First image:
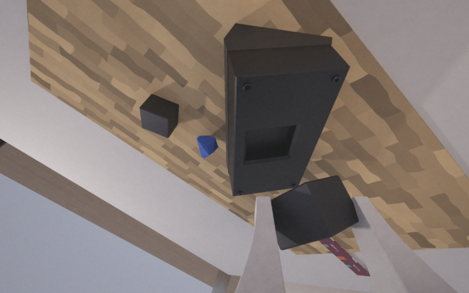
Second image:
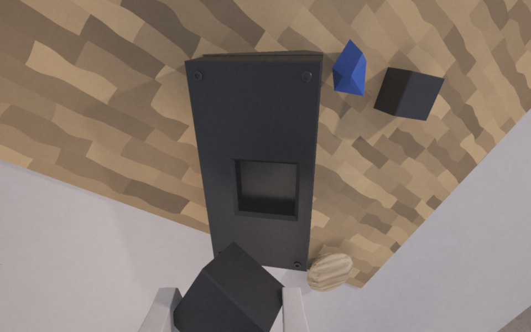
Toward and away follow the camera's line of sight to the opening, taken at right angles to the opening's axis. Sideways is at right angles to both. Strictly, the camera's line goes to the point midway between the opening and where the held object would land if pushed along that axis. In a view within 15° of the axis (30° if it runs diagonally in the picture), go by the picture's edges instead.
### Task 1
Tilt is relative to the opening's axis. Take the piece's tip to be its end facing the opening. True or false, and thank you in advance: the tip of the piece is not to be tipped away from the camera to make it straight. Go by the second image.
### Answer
True
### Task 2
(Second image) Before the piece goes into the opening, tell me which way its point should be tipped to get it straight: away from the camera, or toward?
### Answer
Toward
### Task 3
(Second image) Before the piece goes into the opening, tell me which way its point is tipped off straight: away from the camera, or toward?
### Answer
Away
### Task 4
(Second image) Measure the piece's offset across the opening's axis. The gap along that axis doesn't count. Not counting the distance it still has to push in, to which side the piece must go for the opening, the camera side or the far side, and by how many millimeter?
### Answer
To the camera side, 16.3 mm.
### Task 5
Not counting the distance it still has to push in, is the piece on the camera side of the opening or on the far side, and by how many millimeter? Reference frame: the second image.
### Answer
On the far side, 16.3 mm.
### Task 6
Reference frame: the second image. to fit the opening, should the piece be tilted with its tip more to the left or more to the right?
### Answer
left
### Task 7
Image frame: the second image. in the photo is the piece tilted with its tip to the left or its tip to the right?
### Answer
right
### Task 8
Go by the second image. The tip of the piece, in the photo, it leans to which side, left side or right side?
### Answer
right
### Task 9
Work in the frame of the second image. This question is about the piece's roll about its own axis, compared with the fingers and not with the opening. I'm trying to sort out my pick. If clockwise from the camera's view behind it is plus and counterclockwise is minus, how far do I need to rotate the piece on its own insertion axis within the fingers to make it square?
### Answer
-36°
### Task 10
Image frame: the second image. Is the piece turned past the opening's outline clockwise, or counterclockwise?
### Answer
clockwise
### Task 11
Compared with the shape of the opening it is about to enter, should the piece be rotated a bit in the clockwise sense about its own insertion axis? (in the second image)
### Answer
No
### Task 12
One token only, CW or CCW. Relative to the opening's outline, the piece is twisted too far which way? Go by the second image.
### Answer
CW
